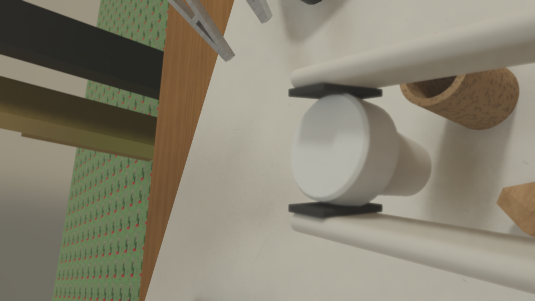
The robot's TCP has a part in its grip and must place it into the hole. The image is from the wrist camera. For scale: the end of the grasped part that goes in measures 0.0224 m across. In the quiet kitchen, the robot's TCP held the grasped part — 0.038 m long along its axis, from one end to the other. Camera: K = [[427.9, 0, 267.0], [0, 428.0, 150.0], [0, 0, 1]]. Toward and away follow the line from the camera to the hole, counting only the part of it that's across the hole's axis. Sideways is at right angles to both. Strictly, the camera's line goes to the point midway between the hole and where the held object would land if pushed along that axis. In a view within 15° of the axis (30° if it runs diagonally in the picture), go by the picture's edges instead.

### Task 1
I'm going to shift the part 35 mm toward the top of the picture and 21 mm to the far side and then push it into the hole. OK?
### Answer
Yes. It's already straight, so go ahead.
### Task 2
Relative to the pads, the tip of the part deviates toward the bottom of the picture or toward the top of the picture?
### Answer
Down
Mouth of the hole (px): [431, 68]
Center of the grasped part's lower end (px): [407, 169]
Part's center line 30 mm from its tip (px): [342, 150]
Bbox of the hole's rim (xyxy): [405, 39, 460, 98]
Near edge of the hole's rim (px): [456, 76]
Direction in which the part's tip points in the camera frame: [0.81, 0.20, 0.56]
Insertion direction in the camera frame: [0.79, 0.20, 0.58]
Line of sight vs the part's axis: 38.0 degrees
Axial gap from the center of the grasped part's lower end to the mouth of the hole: 15 mm
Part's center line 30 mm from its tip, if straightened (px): [344, 150]
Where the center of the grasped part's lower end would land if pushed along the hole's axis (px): [432, 176]
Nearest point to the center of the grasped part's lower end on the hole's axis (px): [407, 55]
